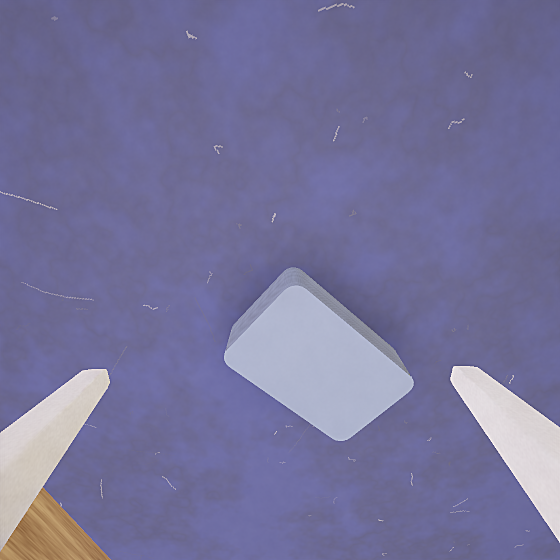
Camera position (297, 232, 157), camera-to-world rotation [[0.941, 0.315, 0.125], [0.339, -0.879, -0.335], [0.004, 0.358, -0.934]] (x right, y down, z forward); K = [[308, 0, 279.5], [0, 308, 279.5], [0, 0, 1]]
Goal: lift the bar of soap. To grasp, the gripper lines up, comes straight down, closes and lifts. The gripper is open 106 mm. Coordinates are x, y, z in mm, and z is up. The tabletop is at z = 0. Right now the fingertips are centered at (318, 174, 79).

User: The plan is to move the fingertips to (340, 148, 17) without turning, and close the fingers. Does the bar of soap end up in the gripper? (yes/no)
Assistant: yes
